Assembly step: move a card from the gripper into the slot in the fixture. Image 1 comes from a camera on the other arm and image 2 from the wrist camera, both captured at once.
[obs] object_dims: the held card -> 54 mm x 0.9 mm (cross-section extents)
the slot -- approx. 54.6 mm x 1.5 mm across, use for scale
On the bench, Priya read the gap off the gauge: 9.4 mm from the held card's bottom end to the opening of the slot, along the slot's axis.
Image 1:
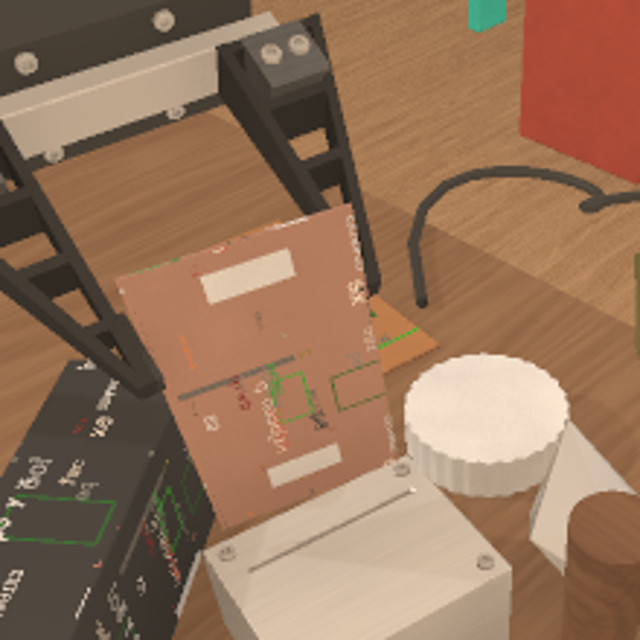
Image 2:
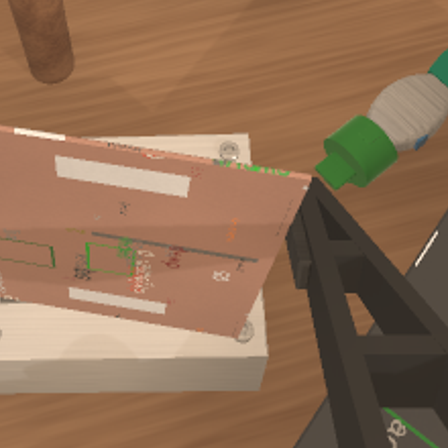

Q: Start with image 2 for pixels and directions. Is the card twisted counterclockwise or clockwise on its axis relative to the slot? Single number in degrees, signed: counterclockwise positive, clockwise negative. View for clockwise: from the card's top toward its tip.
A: -9
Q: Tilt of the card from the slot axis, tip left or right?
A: left
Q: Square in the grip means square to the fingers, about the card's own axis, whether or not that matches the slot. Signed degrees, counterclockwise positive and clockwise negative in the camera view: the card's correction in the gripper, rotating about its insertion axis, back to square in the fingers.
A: 9°
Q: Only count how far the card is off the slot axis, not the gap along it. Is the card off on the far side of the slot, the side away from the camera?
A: No
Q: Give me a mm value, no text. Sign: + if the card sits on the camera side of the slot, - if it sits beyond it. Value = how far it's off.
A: 7.4
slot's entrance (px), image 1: (333, 528)
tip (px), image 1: (312, 494)
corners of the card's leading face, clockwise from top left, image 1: (227, 526), (393, 461), (394, 463), (227, 528)
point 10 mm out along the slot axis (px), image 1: (329, 505)
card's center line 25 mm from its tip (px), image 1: (294, 434)
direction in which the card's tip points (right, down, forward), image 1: [0.06, 0.63, 0.78]
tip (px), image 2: (117, 316)
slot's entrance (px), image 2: (113, 296)
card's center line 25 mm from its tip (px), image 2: (119, 280)
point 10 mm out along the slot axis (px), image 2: (110, 283)
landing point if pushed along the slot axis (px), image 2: (120, 327)
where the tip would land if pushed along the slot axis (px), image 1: (316, 515)
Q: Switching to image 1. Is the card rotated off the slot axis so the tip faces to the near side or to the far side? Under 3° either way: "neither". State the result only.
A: neither
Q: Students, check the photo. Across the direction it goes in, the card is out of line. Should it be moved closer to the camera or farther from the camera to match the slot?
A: Closer
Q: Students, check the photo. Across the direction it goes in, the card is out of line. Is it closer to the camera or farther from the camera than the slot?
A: Farther
